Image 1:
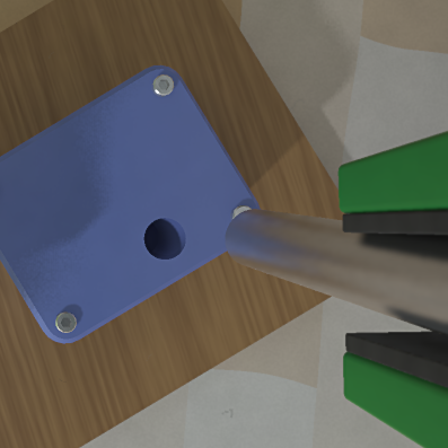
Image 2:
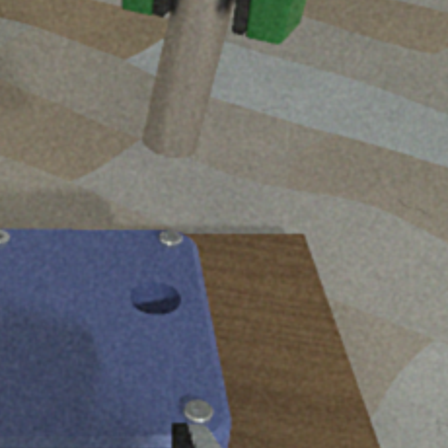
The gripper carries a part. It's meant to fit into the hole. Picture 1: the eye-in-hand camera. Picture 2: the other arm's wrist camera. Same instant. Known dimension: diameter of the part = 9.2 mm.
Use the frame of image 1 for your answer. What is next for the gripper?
Swing the part's back end 7° up in the image and 4° toward the camera, pivoting on its tip. Move the part 1.2 mm down in the image and 2.9 mm toward the camera. Then slide it straight in.
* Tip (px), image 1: (253, 237)
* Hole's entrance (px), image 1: (164, 238)
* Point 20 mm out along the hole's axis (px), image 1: (203, 241)
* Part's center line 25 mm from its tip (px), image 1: (397, 272)
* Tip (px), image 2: (169, 143)
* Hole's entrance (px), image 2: (155, 298)
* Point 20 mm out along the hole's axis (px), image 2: (162, 208)
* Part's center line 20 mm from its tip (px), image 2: (195, 33)
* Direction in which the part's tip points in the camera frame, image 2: [-0.15, 0.81, 0.57]
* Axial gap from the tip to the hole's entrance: 31.1 mm
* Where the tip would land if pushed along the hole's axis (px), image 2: (157, 287)
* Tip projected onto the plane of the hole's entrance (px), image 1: (178, 234)
